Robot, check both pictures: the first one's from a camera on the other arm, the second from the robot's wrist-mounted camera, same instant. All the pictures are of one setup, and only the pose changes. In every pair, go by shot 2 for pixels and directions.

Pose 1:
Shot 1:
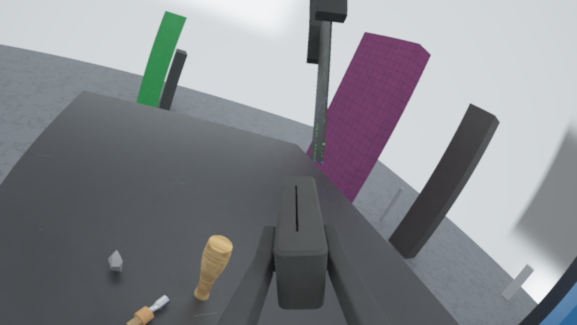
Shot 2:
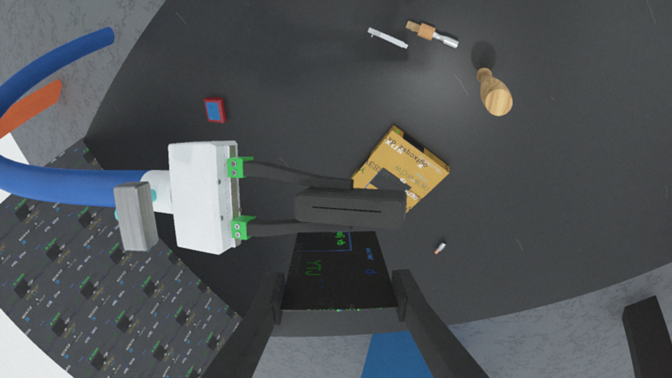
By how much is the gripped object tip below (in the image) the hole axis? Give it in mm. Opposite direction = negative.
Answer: +10.3
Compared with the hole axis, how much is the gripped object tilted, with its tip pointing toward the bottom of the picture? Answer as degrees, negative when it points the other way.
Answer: -6
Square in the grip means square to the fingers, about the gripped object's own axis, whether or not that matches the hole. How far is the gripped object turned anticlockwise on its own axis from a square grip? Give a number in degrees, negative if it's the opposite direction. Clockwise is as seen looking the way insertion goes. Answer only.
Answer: 0

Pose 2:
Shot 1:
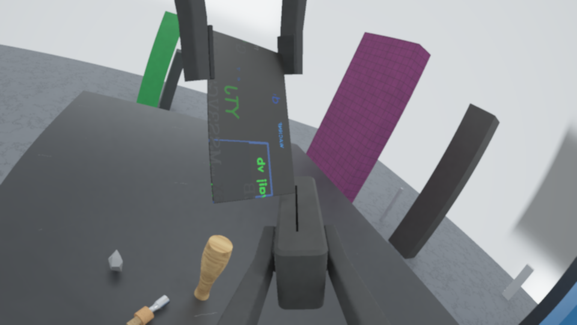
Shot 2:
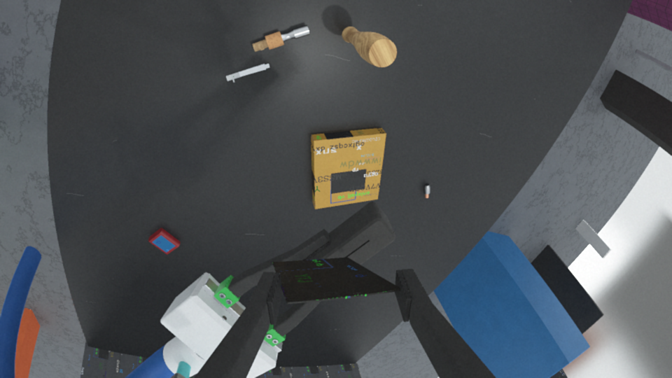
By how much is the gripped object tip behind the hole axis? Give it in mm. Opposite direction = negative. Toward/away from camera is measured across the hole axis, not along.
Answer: -6.1
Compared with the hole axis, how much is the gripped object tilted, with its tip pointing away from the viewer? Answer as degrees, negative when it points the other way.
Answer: +19
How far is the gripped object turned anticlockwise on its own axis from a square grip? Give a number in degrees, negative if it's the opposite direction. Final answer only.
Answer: 0

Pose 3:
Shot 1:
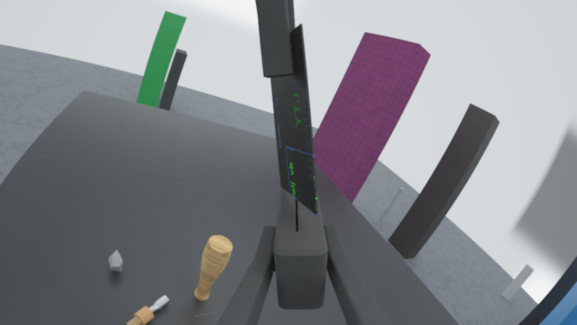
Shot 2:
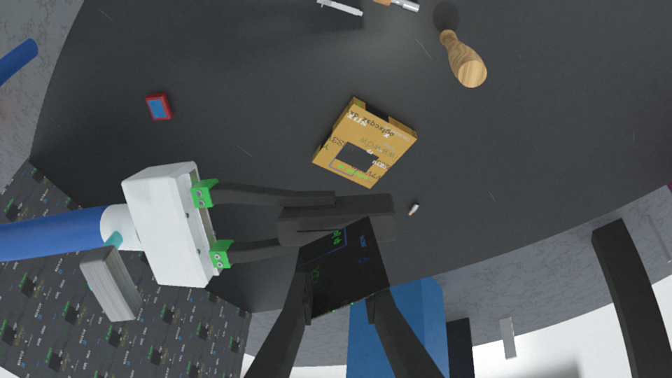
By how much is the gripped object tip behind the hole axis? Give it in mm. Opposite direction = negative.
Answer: 0.0
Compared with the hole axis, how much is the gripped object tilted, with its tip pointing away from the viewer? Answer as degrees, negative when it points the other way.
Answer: +6
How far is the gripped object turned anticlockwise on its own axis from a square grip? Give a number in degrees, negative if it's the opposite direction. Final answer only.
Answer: +26

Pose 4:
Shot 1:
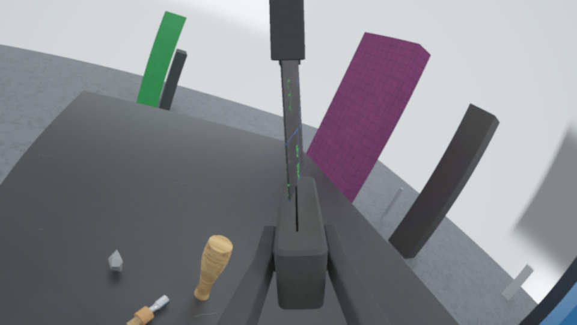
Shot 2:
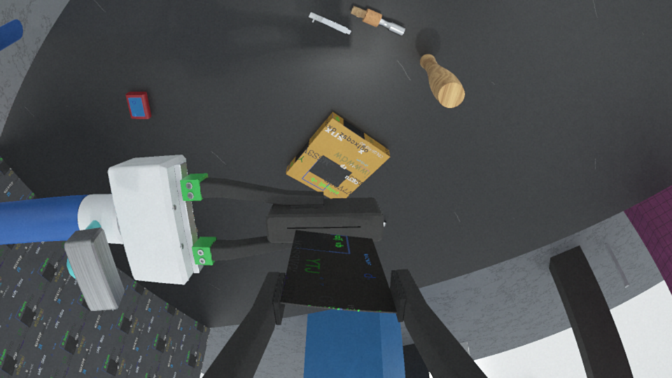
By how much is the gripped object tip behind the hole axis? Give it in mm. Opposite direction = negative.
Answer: +0.4
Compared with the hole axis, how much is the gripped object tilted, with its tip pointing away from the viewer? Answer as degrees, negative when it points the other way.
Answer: +2
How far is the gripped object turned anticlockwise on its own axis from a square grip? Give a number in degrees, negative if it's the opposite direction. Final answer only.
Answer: -9
